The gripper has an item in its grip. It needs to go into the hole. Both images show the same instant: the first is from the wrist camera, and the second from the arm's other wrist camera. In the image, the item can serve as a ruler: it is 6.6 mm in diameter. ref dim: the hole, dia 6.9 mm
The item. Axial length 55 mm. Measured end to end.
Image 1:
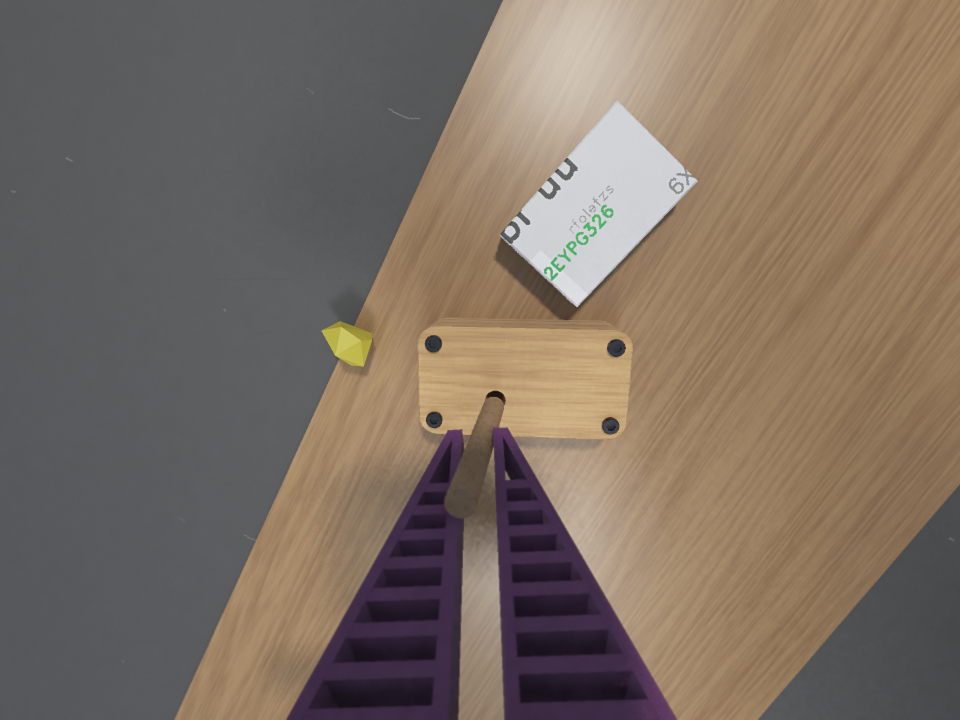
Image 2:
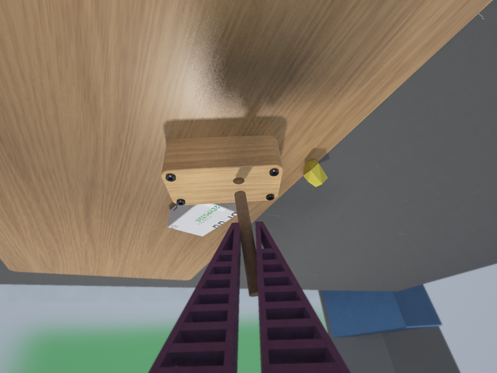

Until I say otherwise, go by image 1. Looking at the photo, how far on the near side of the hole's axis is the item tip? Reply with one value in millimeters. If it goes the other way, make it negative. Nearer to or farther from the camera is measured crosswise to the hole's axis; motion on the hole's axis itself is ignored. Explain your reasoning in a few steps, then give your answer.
Image 1: tip at (493,406), hole at (495,400)
Image 2: tip at (239,194), hole at (238,180)
Let g be the gap along the axis, d the offset away from image 1's camera, and s the offset to the right in image 1
s ≈ -0.3 mm
In image 1 it looks 2.0 mm out along the axis: 0.3 g + 0.95 d = 2.0
In image 2 it looks 7.7 mm out along the axis: 0.8 g - 0.6 d - 0.07 s = 7.7
Solving: g = 9.0 mm, d = -0.7 mm
So: 0.7
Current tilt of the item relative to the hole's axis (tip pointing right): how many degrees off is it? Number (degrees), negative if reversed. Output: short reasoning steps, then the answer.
Tip at (493,406)
50 mm back along its center line: (464,491)
If it were straight, that would be at (483,481)
The difference has a component of 17.6 px left
At about 4.81 px/mm, that's 17.6 / 4.81 = 3.7 mm
Its rear end leans asin(3.7 / 50) = 4° that way, so its tip points right
So: 4
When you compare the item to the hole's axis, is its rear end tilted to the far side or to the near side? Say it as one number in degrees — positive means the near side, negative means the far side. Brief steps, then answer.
If it were straight, the item would be seen about 18° from end-on
It's seen about 22° from end-on
Its rear end leans 22 - 18 = 4° to the far side, so its tip points to the near side
So: -4
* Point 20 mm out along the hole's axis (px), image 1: (492,420)
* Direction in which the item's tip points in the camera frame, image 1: [0.15, -0.26, 0.96]
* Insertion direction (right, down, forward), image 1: [0.07, -0.21, 0.98]
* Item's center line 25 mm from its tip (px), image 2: (246,233)
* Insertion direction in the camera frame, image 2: [-0.08, -0.81, 0.58]
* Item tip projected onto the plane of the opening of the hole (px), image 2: (239,181)
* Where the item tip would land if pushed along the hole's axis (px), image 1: (494,398)
